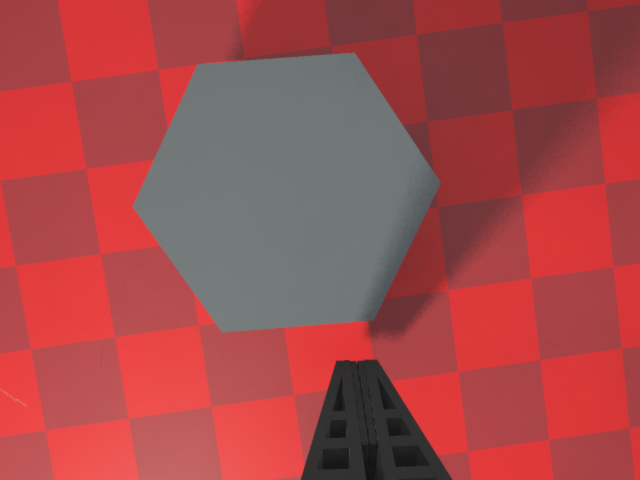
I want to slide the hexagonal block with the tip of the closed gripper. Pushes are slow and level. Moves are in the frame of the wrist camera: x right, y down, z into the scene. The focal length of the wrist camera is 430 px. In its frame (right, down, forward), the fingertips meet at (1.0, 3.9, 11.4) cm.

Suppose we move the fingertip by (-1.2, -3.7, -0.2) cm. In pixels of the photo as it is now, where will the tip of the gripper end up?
(309, 246)

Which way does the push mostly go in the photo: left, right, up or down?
up

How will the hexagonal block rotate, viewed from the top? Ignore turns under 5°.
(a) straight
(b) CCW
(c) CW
a
